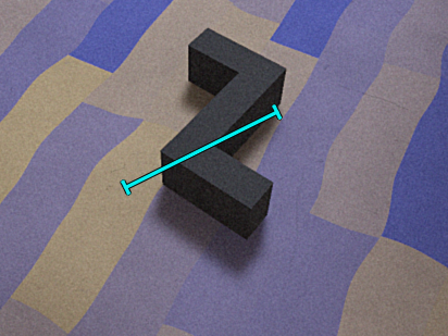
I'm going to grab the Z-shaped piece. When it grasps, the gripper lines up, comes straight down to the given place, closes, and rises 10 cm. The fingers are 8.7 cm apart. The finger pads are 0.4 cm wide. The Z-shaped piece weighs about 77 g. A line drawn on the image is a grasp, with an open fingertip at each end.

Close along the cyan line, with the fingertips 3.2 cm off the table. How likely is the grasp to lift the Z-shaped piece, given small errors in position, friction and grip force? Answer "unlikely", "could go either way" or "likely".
unlikely
